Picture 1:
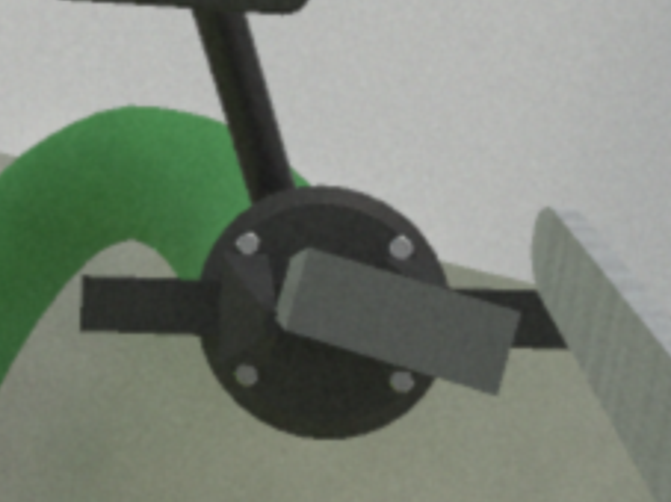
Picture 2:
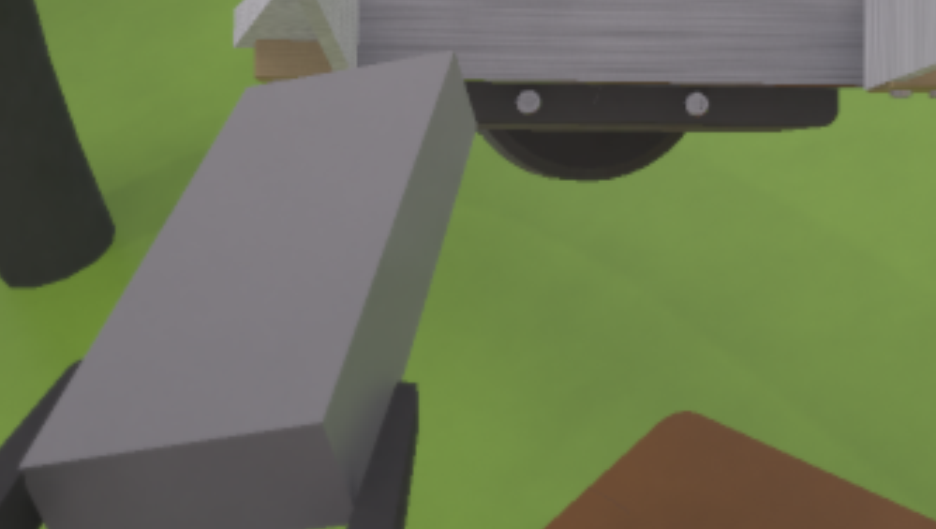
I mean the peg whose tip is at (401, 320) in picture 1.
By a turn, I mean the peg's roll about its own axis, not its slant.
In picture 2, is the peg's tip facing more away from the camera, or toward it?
Away
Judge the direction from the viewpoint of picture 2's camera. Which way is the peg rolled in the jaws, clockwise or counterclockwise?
Counterclockwise
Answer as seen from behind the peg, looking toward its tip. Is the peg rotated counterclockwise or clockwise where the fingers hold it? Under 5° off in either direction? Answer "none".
Counterclockwise
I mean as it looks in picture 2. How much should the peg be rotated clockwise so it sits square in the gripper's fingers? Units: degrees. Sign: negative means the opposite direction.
+16
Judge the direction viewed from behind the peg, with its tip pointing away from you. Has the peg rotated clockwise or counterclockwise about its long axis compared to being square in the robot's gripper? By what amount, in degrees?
Counterclockwise, 16°
